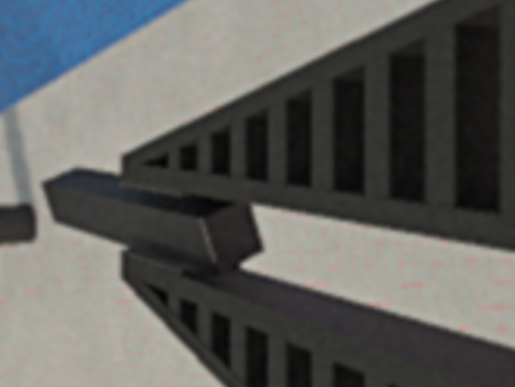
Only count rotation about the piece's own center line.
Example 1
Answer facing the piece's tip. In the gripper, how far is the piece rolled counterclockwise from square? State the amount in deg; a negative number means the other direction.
-20
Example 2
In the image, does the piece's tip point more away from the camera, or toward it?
Away
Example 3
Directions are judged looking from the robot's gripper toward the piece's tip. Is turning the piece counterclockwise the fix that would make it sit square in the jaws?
No
